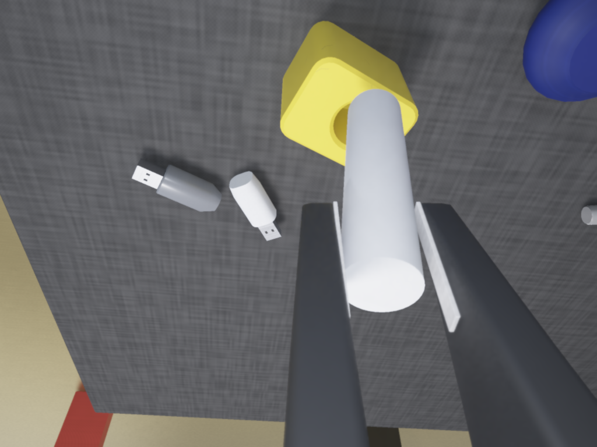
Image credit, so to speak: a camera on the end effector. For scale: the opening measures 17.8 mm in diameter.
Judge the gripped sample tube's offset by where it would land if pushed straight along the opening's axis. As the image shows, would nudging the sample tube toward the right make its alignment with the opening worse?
Yes
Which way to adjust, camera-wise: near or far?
Far.
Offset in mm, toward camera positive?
11 mm
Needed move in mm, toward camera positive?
-11 mm
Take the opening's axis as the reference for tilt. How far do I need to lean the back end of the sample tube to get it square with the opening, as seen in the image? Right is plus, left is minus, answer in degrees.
6°
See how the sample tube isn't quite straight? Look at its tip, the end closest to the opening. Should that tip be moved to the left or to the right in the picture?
Left
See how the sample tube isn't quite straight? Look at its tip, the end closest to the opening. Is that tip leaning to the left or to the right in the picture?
Right
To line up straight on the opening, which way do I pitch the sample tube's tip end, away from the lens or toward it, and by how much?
Toward the lens, 2°
